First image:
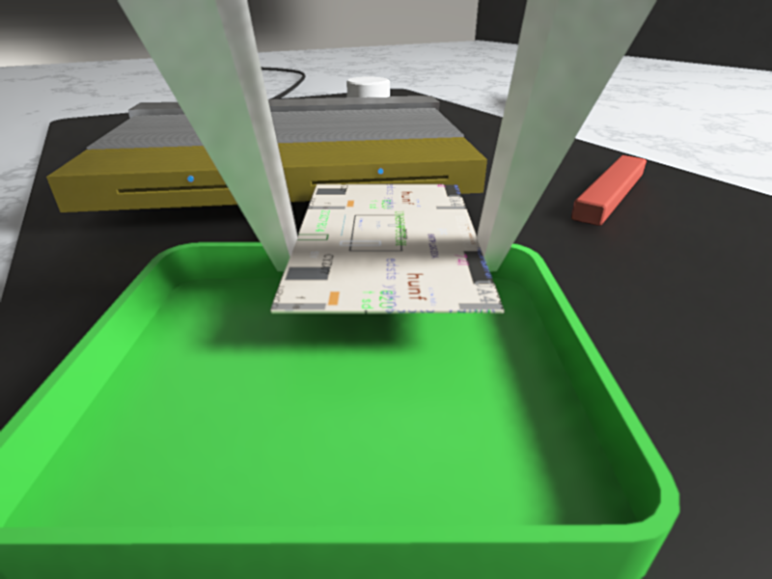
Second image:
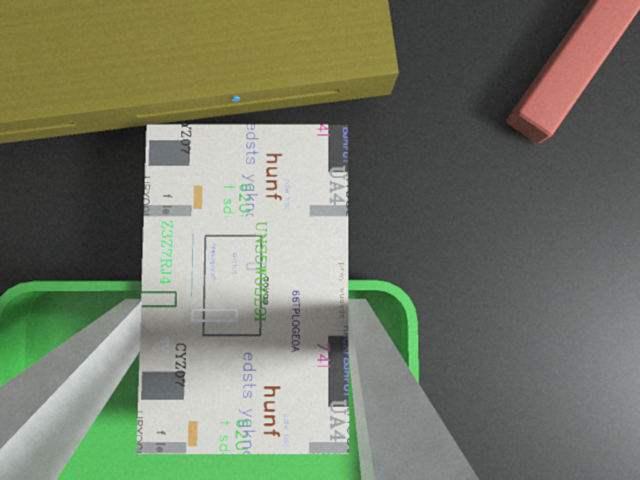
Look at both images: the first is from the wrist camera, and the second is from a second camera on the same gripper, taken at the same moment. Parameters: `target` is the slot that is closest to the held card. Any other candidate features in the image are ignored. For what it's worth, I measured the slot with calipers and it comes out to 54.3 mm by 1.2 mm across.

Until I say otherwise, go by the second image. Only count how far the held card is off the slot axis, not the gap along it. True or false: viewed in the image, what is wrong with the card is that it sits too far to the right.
True
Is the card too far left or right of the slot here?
right
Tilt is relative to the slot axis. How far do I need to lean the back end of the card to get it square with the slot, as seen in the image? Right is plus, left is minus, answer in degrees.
7°
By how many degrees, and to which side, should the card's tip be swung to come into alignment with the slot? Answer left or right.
7 degrees, left
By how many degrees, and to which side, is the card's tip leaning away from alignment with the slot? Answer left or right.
7 degrees, right
